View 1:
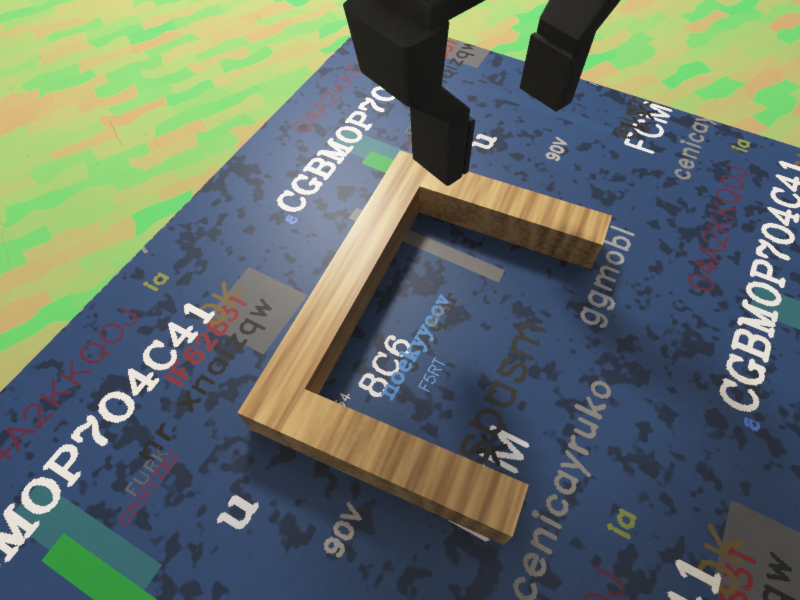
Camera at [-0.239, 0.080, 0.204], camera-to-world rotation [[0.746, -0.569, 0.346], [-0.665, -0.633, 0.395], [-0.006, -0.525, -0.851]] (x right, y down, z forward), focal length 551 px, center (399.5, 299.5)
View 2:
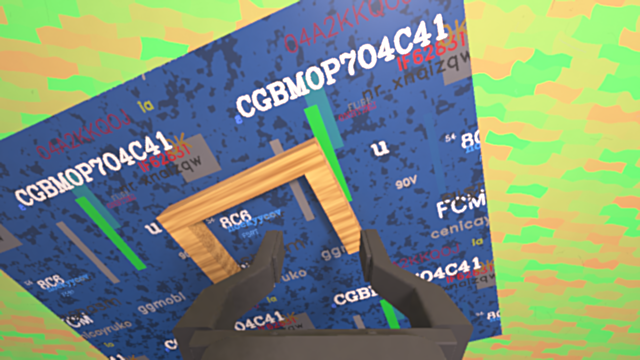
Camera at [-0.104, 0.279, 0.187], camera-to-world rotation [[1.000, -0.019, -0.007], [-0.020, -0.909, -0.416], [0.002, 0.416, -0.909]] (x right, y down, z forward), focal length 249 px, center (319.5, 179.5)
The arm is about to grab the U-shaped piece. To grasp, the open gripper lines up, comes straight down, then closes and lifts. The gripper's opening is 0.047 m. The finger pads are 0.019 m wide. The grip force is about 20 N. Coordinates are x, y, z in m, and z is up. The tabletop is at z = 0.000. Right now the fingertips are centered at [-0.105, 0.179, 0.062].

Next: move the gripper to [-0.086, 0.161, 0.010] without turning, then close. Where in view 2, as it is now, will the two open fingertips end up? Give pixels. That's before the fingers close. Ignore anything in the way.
[316, 219] and [371, 219]

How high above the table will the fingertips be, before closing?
0.010 m

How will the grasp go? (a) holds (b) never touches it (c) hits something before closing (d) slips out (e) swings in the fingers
a

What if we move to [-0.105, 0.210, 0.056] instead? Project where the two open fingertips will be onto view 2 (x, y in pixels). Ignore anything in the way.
[280, 194] and [360, 193]

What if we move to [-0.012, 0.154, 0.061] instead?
[427, 269] and [498, 268]

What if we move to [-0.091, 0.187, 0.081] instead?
[303, 251] and [390, 251]

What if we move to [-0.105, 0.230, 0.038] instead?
[282, 151] and [357, 150]
